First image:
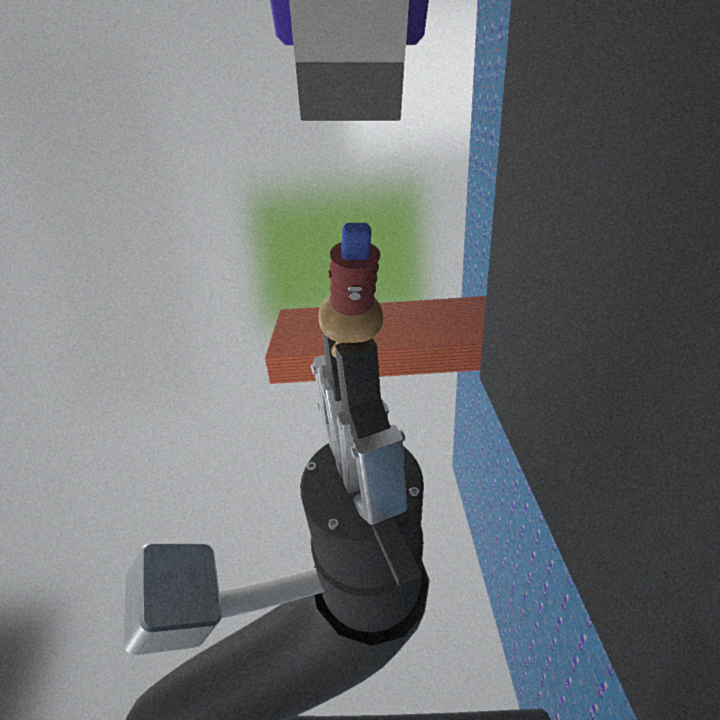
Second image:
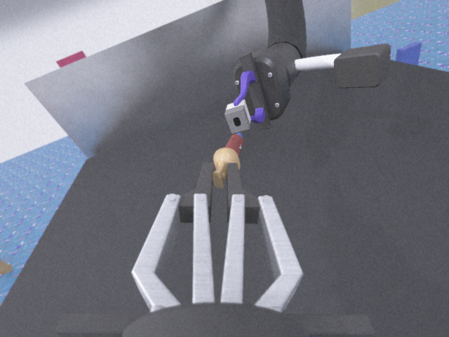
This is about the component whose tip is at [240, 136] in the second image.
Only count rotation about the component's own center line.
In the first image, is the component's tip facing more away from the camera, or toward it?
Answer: toward

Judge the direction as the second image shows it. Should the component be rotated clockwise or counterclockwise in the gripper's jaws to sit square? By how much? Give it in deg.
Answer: clockwise, 17°
